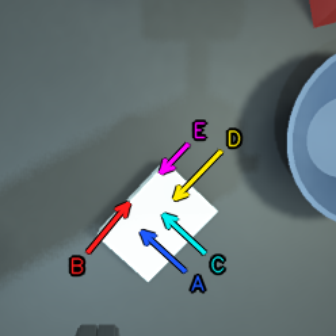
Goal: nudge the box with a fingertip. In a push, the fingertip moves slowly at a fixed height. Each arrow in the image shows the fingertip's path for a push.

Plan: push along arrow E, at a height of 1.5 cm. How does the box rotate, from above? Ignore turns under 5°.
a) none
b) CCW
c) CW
b
